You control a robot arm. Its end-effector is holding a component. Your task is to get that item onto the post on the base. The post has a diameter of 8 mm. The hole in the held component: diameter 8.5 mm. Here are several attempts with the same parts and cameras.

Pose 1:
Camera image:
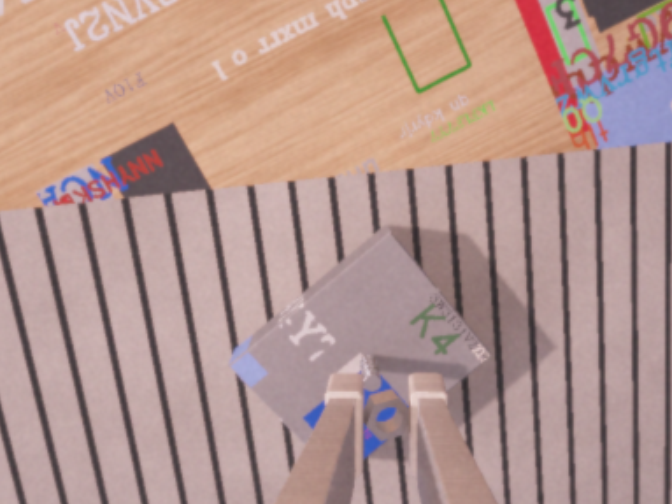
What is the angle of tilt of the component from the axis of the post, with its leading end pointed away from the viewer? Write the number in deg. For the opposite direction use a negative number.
-4.4
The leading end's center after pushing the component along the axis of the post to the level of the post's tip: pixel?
(369, 349)
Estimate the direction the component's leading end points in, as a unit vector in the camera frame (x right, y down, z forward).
[-0.27, -0.23, 0.93]
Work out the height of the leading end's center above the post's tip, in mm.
56.5 mm

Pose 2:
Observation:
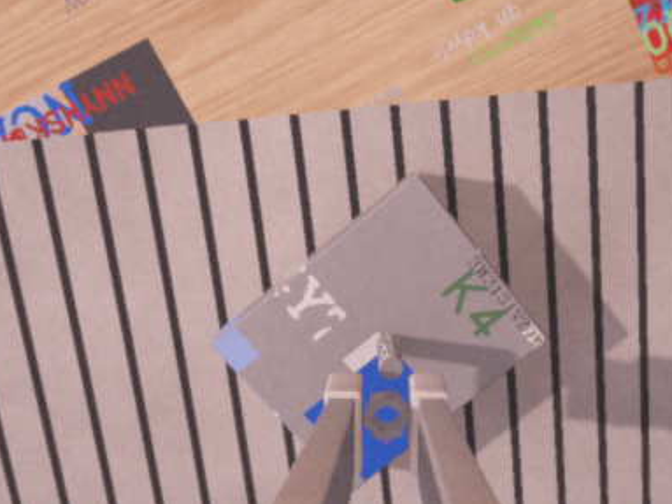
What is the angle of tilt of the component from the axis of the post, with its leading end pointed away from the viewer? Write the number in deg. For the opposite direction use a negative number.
-0.4
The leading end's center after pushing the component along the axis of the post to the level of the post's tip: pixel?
(386, 407)
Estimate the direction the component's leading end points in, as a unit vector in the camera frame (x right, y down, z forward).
[-0.01, -0.19, 0.98]
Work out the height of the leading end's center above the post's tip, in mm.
1.6 mm
